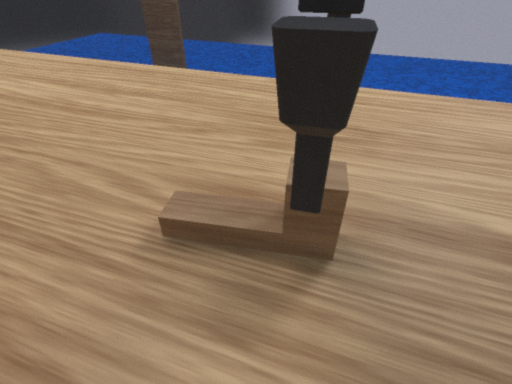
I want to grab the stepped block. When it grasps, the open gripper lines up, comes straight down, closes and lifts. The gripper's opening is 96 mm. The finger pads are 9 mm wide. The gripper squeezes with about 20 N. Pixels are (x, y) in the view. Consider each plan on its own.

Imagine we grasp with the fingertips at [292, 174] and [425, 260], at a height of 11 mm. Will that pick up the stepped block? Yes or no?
No

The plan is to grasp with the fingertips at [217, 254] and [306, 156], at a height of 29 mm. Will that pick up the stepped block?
No

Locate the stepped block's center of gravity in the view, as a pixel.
[271, 214]

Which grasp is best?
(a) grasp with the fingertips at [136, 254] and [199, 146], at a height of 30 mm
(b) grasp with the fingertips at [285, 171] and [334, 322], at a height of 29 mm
(b)

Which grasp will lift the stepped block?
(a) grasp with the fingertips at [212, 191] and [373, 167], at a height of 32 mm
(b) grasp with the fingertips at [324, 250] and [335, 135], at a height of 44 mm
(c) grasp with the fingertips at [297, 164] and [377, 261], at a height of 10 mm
(b)
